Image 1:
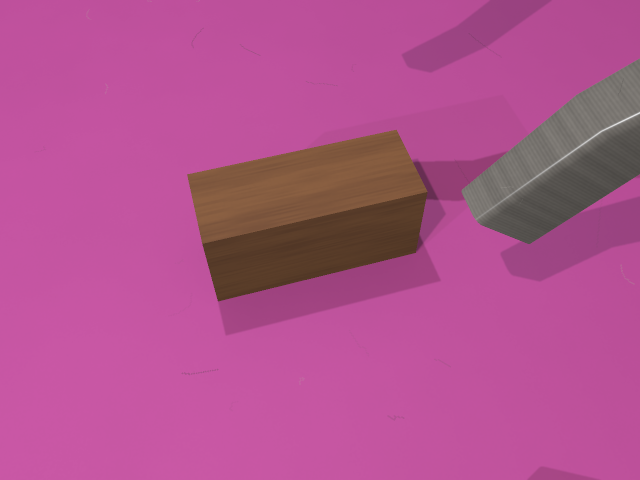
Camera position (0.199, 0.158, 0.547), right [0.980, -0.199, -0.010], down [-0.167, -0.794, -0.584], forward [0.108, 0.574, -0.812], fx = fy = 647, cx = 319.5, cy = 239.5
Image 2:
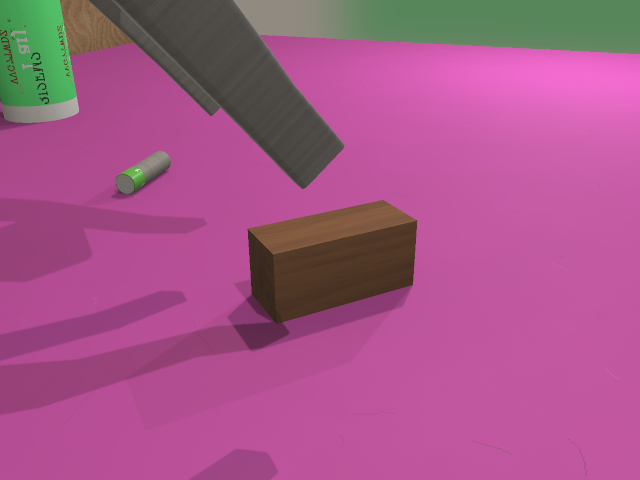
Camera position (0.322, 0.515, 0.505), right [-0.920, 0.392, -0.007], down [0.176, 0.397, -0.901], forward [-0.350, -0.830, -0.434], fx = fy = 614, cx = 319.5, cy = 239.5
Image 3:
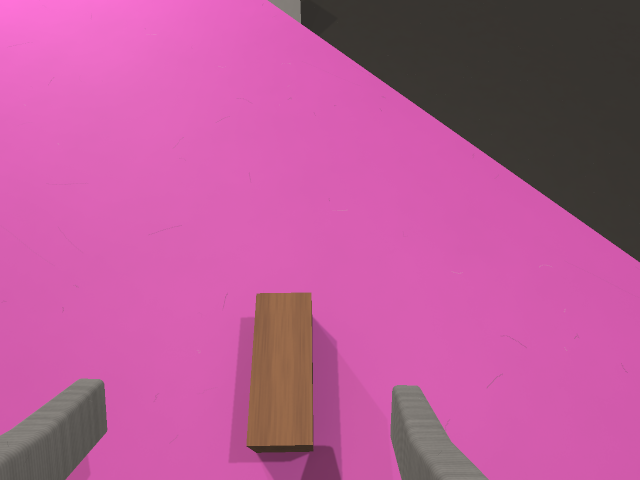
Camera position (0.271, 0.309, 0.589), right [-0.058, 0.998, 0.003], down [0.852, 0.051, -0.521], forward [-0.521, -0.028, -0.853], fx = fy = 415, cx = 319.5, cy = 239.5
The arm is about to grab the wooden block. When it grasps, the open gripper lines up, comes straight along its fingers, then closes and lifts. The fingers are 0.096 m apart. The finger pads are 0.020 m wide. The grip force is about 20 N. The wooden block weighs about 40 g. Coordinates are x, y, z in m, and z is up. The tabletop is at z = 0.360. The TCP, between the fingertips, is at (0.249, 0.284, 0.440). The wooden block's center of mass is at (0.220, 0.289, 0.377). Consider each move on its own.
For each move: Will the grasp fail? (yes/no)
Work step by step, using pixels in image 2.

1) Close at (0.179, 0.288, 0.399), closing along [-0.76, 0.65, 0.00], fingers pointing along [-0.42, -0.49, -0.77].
Open fingertips: (314, 187) and (520, 208)
Their height above the table: 0.039 m
Way in: clear.
The fingers overlap it by 0.001 m from their tips.
They meet a corner or a slope.
That's too steep for friction to hold.
Answer: yes

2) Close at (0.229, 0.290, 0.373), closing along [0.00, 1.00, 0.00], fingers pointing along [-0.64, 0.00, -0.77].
Open fingertips: (279, 229) and (362, 324)
Their height above the table: 0.013 m
Way in: clear.
The fingers overlap it by 0.032 m from their tips.
Width at the pads: 0.029 m
Once gripped, the pads press on it head-on.
Weight: about 40 g
Center of mass: (333, 257)
The pads can hold that.
Answer: no

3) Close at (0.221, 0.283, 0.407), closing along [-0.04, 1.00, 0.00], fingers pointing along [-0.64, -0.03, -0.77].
Open fingertips: (283, 160) and (380, 232)
Their height above the table: 0.047 m
Way in: clear.
Between the pads: nothing. They close 0.010 m short of it.
Answer: yes

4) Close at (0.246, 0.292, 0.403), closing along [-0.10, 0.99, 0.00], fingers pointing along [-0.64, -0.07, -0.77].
Open fingertips: (235, 180) and (337, 261)
Their height above the table: 0.043 m
Way in: clear.
Between the pads: nothing. They close 0.005 m short of it.
Answer: yes

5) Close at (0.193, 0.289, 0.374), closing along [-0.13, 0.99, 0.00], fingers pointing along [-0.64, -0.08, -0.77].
Open fingertips: (331, 218) and (453, 298)
Their height above the table: 0.014 m
Way in: clear.
The fingers overlap it by 0.034 m from their tips.
Width at the pads: 0.028 m
Once gripped, the pads press on it head-on.
Weight: about 40 g
Center of mass: (333, 257)
The pads can hold that.
Answer: no

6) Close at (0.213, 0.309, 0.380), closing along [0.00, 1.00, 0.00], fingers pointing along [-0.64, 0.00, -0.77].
Open fingertips: (322, 224) and (425, 323)
Their height above the table: 0.020 m
Way in: clear.
The fingers overlap it by 0.025 m from their tips.
Width at the pads: 0.027 m
Once gripped, the pads press on it head-on.
Weight: about 40 g
Center of mass: (333, 257)
The pads can hold that.
Answer: no

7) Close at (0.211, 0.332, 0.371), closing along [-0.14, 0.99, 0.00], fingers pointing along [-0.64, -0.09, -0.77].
Open fingertips: (332, 263) and (480, 373)
Their height above the table: 0.011 m
Way in: a finger hits the wooden block at (261, 229).
Answer: yes
